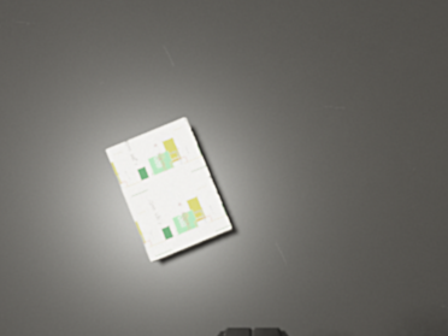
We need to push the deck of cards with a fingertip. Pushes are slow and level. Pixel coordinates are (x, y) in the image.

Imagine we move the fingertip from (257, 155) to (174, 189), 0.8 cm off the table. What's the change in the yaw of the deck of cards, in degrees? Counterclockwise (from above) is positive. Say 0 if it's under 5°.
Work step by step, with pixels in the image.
In the image, it goes mostly left.
The center of mass is at (170, 190).
The push's line passes through the center of mass.
Pushing left, through the center of mass, slides it with almost no turn.
Answer: 0
